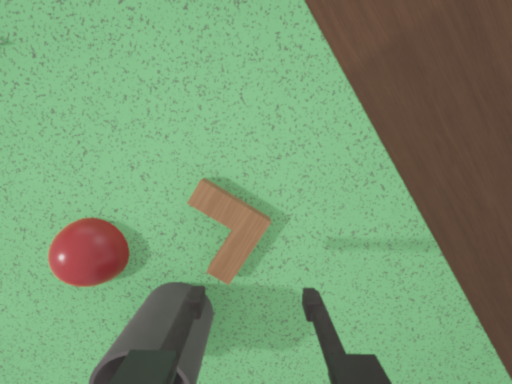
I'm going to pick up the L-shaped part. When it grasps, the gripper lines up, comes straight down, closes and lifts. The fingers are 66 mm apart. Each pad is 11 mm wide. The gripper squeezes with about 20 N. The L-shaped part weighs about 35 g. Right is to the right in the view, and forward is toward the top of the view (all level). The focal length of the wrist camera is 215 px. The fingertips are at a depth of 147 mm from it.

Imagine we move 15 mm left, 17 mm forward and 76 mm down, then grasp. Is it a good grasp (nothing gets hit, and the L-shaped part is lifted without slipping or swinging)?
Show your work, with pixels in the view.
Open fingertips: (207, 229) and (272, 230)
Their height above the table: 8 mm
Way in: clear.
The fingers overlap it by 8 mm from their tips.
Width at the pads: 38 mm
Once gripped, the pads press on it about 25° from head-on.
Weight: about 35 g
Center of mass: (230, 228), 15 mm horizontally from the middle of where it's gripped
The pads can hold that.
Answer: Yes.
